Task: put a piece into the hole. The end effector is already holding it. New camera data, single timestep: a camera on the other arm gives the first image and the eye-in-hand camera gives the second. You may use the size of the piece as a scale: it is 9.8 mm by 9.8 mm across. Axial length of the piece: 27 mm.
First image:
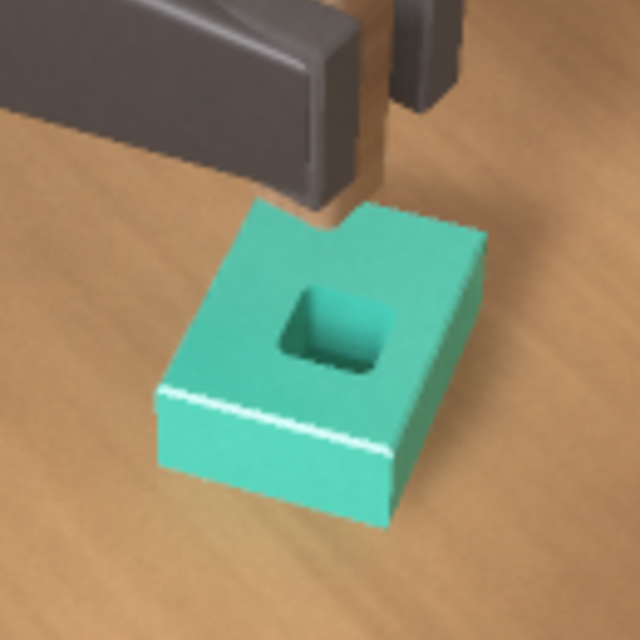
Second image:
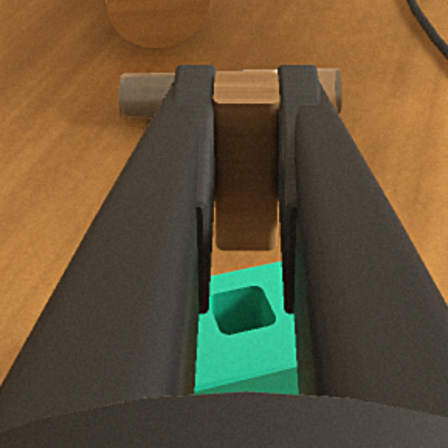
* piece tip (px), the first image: (318, 183)
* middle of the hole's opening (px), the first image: (337, 329)
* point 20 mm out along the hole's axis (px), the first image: (344, 181)
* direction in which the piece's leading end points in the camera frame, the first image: [-0.01, 0.63, 0.78]
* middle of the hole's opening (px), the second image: (241, 309)
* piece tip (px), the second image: (246, 230)
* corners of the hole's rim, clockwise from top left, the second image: (206, 295), (260, 283), (279, 323), (221, 337)
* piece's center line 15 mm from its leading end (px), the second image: (246, 153)
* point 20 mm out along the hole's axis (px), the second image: (241, 216)
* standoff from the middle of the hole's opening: 19 mm
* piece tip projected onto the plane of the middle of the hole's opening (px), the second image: (246, 319)
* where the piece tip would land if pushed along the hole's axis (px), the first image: (313, 323)
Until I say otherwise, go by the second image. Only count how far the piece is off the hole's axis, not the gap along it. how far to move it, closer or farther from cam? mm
farther, 2 mm
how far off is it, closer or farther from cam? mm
closer, 2 mm
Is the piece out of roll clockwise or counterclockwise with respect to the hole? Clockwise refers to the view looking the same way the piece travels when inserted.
clockwise
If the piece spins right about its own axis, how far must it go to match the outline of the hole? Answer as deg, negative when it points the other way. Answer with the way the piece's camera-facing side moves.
17
